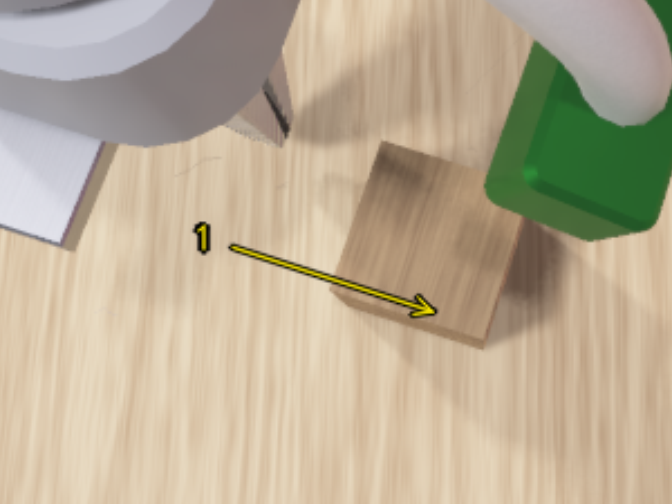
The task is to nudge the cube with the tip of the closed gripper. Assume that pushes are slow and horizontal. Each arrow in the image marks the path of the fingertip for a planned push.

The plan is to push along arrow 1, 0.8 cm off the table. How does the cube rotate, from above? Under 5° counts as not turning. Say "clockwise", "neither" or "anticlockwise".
anticlockwise

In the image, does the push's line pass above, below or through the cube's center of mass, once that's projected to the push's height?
Below it

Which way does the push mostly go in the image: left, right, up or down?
right

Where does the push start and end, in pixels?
From (232, 247) to (432, 311)
